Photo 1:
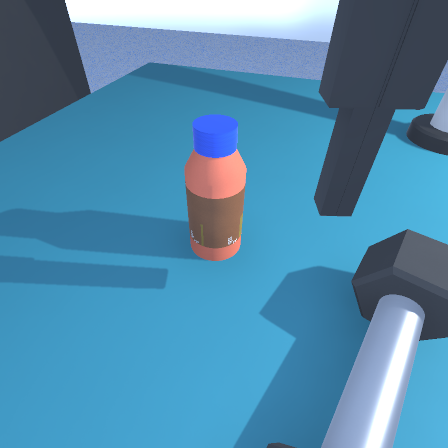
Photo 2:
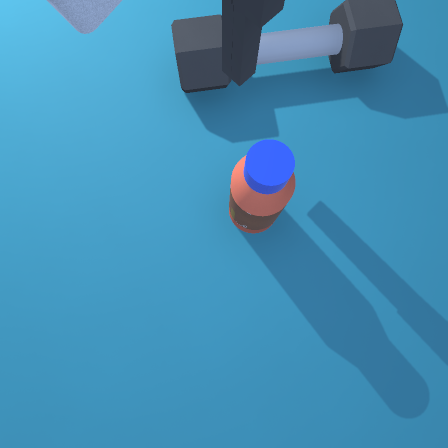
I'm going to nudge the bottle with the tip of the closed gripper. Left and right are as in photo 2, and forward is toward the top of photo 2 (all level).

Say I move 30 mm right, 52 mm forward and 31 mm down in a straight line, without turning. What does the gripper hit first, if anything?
Nothing
